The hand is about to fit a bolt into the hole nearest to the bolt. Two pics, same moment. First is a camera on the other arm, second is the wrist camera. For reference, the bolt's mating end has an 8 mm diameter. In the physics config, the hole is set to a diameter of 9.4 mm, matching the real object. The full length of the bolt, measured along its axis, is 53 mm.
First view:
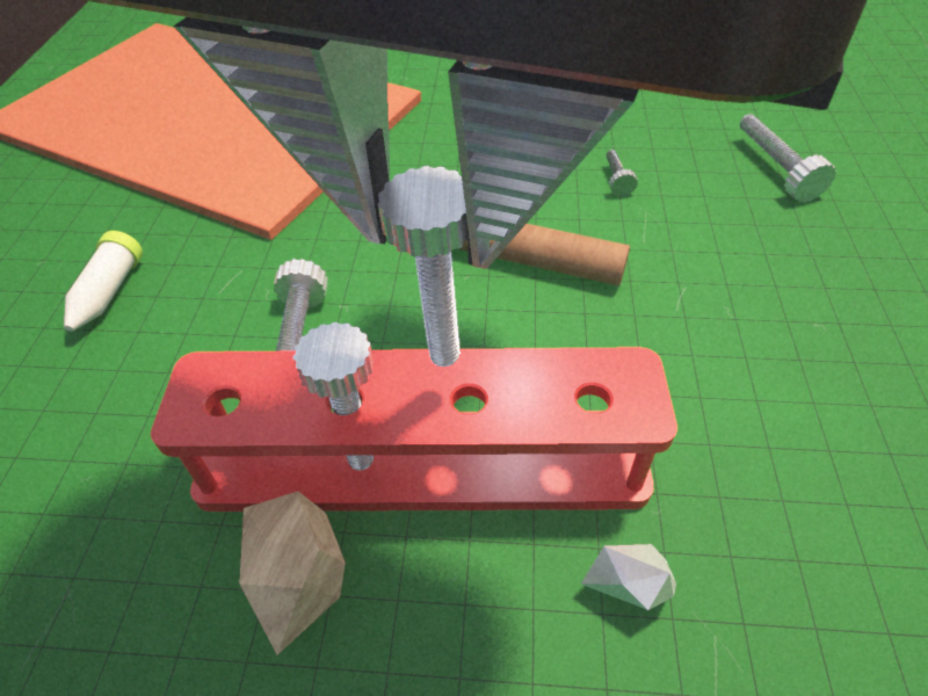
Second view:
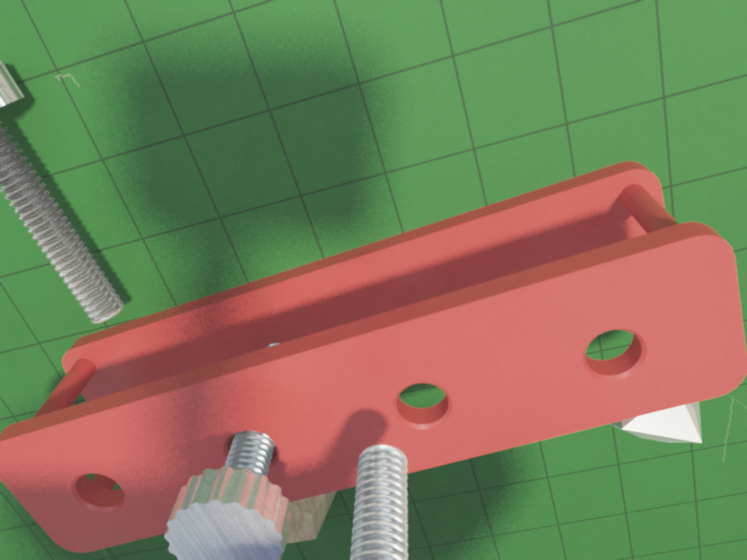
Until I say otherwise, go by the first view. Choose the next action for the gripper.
Tilt the bolt's tail end 3° away from the camera, pivoting on its leading end. Shift the bolt 6 mm right and 3 mm toward the camera. Then slide it straight in.
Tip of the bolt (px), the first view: x=444, y=356
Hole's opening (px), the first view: x=468, y=398
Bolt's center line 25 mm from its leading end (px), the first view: x=437, y=291
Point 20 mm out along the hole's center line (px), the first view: x=467, y=351
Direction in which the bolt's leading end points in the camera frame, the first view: [0.05, 0.61, 0.79]
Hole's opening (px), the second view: x=422, y=406
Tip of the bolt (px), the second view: x=382, y=460
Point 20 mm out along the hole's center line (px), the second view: x=426, y=491
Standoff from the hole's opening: 15 mm
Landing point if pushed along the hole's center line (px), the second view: x=384, y=402
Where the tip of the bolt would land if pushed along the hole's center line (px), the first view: x=447, y=389
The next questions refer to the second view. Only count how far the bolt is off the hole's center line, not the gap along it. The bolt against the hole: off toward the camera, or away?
toward the camera
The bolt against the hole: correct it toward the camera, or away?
away
